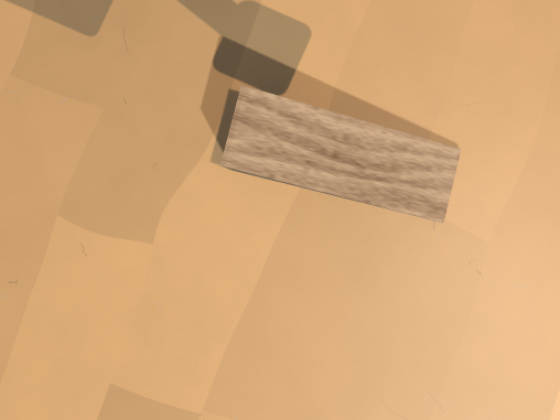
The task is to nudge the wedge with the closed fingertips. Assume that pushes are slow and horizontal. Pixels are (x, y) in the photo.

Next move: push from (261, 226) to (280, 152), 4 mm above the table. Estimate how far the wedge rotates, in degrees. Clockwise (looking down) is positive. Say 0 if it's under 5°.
20
